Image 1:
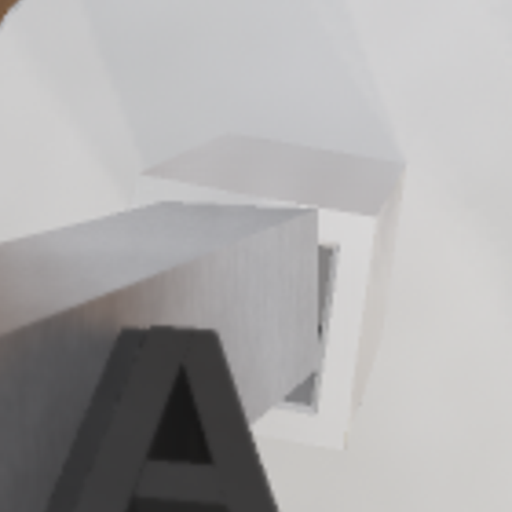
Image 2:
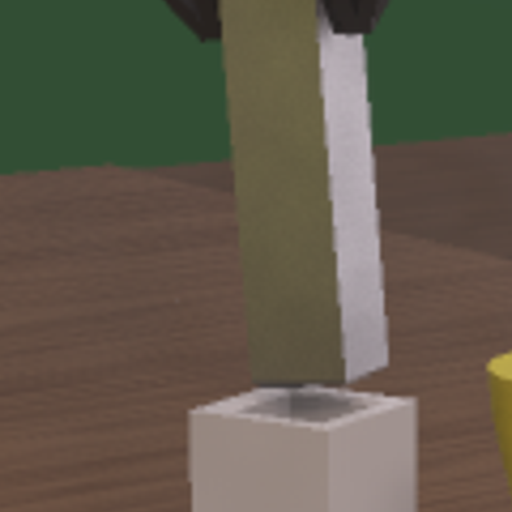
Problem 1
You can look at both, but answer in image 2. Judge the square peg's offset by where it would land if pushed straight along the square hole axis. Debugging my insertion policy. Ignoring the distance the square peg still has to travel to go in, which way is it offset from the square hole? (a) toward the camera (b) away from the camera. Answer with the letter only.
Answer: b

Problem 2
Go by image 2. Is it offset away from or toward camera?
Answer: Away

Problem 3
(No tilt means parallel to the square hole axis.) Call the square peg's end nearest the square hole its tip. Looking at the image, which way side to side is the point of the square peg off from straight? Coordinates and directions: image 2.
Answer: Right

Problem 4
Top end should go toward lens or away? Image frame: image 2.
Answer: toward

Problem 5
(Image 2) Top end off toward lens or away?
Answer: away

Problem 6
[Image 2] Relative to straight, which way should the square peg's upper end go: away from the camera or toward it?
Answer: Its upper end should go toward the camera.

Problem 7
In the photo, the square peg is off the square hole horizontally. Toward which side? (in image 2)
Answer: The right side

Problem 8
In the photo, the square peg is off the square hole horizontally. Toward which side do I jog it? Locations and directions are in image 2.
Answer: The left side
